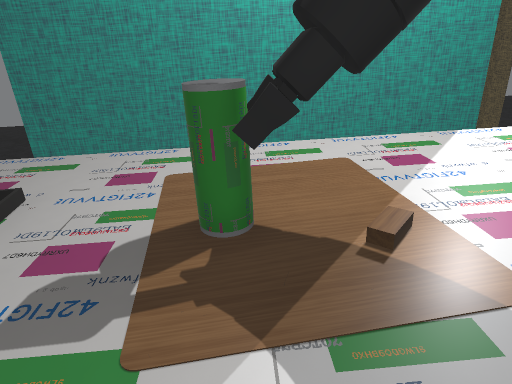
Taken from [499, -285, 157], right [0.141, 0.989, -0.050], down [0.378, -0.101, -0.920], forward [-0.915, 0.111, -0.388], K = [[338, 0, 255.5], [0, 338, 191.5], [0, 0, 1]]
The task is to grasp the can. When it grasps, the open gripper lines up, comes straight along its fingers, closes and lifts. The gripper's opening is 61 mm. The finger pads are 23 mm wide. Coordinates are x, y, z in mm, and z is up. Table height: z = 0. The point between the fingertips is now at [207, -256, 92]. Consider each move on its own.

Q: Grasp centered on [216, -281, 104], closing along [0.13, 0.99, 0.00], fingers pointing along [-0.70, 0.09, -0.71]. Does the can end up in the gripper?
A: Yes

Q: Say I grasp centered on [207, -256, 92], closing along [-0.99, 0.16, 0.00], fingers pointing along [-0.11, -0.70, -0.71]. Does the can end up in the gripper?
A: No.

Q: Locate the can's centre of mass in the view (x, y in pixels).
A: [220, 158]

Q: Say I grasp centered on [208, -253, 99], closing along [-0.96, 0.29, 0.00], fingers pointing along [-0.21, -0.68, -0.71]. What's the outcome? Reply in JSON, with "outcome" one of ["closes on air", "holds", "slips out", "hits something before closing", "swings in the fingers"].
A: {"outcome": "slips out"}

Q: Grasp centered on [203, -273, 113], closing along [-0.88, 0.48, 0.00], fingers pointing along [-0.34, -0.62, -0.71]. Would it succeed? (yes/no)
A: yes
